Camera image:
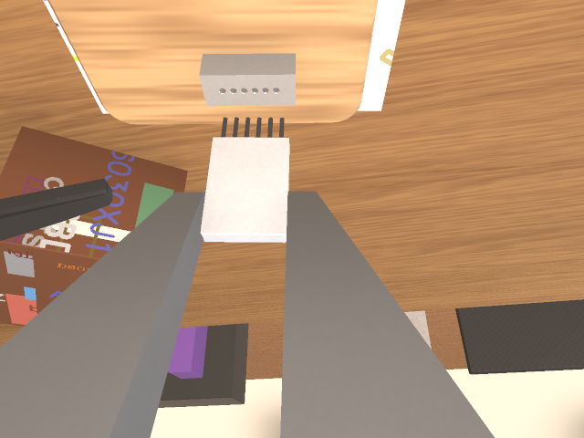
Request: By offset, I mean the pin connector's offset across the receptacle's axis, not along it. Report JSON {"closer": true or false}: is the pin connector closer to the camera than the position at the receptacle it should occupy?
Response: {"closer": true}
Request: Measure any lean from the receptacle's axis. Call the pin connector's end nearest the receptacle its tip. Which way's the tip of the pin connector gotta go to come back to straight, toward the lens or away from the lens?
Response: Away
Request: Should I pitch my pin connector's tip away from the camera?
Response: Yes.
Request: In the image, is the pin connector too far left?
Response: No
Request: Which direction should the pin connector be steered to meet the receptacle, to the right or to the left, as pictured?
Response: It should be steered to the left.
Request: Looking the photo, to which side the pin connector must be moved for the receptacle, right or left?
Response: Left
